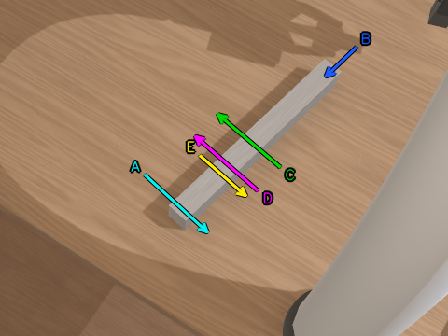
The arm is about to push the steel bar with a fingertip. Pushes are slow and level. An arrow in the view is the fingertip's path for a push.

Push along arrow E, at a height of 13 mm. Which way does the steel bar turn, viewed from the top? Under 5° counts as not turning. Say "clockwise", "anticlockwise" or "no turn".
anticlockwise
